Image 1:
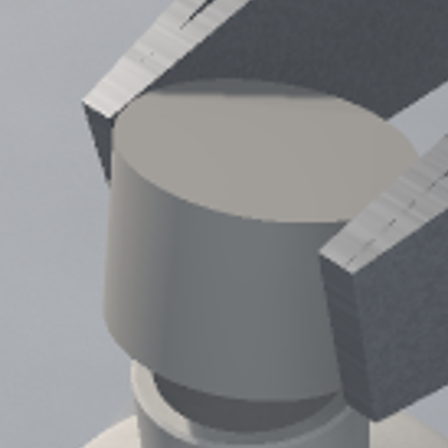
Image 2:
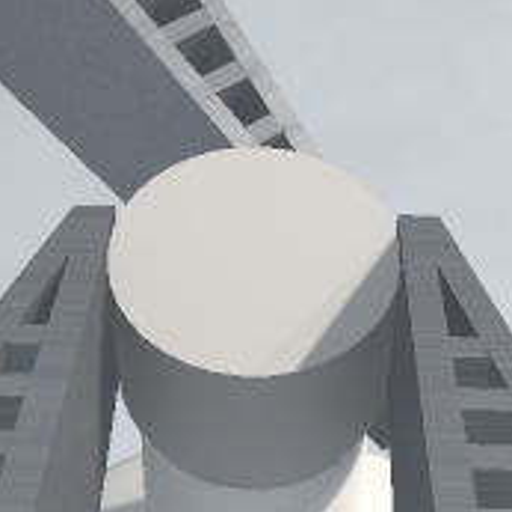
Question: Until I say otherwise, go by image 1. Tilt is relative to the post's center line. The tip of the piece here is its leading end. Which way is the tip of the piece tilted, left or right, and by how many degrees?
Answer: Left, 10 degrees

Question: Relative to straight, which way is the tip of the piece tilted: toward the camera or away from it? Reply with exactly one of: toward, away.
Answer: toward

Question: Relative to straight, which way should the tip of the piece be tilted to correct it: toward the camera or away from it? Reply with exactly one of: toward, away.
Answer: away
